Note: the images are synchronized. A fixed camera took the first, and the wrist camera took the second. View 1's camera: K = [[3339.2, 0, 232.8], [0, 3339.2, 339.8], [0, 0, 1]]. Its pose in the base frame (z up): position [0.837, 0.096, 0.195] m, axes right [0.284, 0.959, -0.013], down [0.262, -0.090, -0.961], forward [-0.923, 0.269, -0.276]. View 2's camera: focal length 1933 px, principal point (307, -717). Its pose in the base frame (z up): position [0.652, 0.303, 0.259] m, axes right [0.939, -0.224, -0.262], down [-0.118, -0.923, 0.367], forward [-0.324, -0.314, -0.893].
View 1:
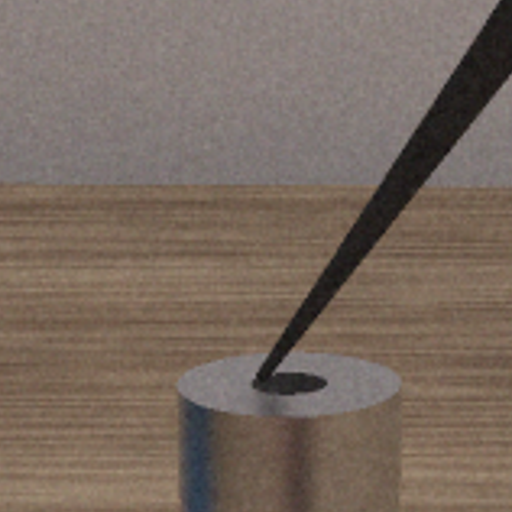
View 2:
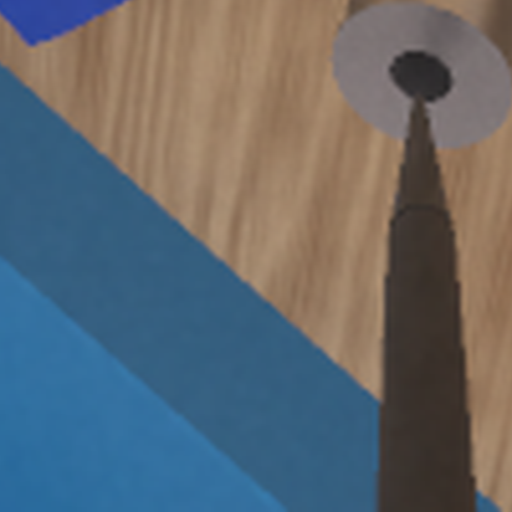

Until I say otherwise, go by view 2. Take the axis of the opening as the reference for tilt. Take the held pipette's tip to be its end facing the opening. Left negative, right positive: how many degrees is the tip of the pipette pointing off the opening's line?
-4°

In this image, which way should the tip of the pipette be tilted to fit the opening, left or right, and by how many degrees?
Right, 4 degrees

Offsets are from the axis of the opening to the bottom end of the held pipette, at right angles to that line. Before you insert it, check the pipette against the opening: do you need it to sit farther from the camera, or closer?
Closer

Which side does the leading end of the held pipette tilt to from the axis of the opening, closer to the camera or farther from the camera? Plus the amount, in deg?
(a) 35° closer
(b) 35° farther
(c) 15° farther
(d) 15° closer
b

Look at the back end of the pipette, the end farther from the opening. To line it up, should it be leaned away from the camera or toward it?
Away
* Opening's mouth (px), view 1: (288, 383)
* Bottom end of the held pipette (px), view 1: (260, 378)
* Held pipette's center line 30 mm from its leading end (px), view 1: (473, 84)
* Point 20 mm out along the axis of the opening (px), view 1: (286, 139)
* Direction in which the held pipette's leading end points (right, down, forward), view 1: [-0.54, 0.76, 0.36]
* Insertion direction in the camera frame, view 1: [0.01, 0.96, 0.28]
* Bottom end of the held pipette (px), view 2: (418, 97)
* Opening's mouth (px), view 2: (421, 76)
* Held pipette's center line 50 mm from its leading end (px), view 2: (421, 257)
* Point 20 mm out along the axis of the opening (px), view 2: (373, 244)
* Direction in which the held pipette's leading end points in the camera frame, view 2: [0.05, 0.18, 0.98]
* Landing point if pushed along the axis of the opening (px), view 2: (419, 93)
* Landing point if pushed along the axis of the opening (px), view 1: (260, 383)

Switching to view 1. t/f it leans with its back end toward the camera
true
